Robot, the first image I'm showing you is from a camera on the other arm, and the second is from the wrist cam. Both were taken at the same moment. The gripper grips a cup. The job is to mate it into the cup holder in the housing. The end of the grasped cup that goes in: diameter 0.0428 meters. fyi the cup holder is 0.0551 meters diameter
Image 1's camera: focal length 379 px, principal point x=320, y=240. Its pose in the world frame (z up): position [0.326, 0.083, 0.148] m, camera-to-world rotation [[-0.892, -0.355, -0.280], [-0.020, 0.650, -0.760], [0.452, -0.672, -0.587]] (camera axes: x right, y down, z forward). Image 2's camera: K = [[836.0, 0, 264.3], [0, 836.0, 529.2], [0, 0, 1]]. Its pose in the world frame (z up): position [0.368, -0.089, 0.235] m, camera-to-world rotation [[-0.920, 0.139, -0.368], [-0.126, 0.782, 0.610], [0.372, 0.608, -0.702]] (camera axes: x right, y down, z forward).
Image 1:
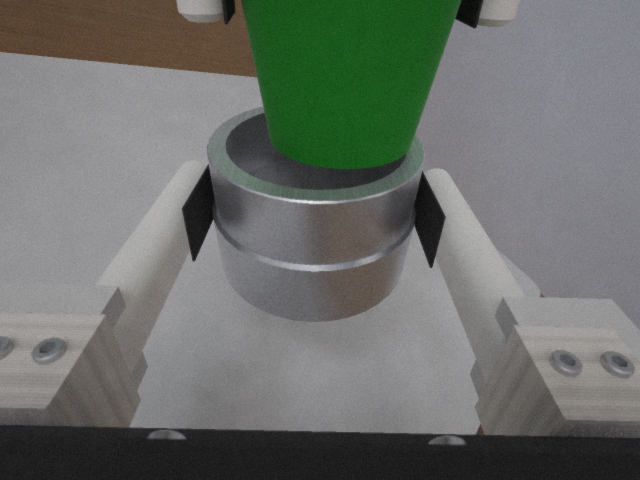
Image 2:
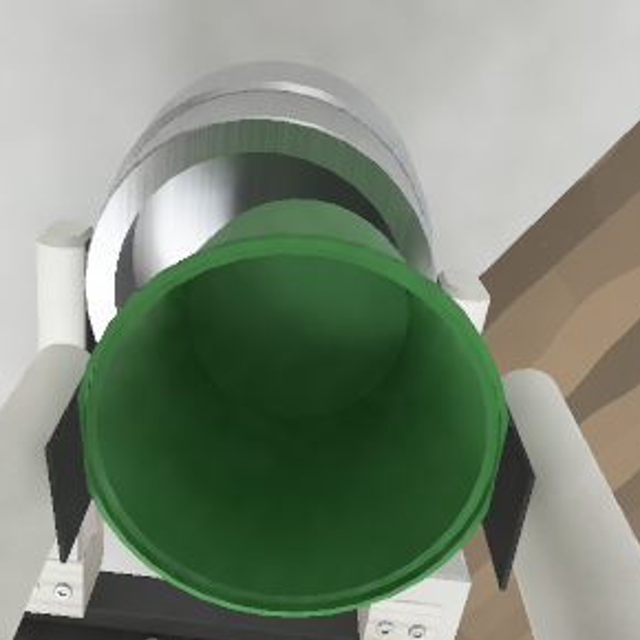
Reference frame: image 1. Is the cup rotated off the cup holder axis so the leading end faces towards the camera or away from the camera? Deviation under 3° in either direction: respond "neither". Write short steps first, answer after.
If it were straight, the cup would be seen about 65° from end-on
It's seen about 67° from end-on
Its back end leans 67 - 65 = 2° away from the camera, so its leading end points towards the camera
Final answer: neither
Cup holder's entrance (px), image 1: x=316, y=140
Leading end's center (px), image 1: x=340, y=135
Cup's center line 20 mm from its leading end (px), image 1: x=344, y=65
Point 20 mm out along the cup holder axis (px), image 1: x=318, y=73
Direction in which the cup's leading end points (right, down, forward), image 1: [-0.03, 0.78, 0.62]
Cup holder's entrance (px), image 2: x=259, y=308
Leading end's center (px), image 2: x=297, y=318
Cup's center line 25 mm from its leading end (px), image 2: x=293, y=376
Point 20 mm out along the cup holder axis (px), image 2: x=253, y=355
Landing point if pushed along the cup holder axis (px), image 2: x=297, y=313
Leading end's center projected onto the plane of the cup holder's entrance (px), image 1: x=339, y=141
